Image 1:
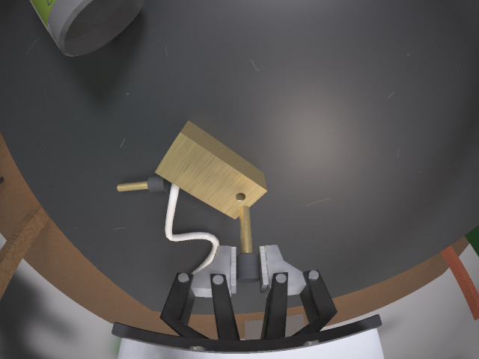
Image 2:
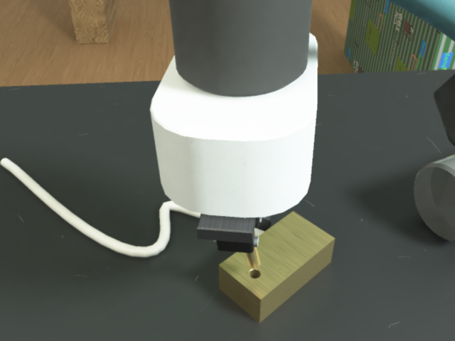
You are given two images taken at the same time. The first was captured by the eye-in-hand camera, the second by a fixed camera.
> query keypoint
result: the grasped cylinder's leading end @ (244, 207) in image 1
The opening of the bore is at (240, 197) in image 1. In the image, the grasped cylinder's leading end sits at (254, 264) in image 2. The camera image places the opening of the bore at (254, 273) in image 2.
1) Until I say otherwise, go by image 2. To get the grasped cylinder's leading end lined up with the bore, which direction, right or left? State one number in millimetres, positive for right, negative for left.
0.2

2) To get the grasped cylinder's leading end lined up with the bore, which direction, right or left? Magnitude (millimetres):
right, 0.2 mm

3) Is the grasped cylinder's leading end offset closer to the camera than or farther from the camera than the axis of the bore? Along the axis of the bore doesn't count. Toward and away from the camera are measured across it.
closer

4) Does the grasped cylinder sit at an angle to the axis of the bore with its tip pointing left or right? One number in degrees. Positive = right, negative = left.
12

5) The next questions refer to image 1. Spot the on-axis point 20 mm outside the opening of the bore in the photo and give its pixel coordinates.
(241, 220)

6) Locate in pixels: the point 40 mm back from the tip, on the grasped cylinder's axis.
(248, 273)

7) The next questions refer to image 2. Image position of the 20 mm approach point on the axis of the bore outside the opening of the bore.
(255, 248)

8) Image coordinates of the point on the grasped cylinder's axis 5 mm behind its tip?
(253, 258)

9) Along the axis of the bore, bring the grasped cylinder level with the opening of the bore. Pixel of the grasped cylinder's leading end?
(254, 276)

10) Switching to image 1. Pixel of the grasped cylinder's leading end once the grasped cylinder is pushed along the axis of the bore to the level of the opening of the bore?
(243, 197)

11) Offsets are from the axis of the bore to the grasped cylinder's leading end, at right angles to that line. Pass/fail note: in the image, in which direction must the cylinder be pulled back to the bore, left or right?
Left

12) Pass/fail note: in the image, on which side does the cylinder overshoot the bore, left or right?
Right
